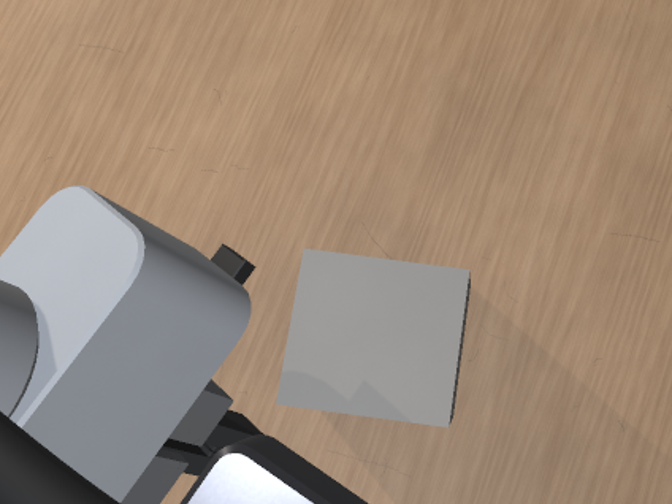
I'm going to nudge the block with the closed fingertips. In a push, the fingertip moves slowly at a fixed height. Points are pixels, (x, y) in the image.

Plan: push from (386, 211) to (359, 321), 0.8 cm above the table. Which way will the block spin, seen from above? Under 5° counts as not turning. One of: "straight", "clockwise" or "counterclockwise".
counterclockwise
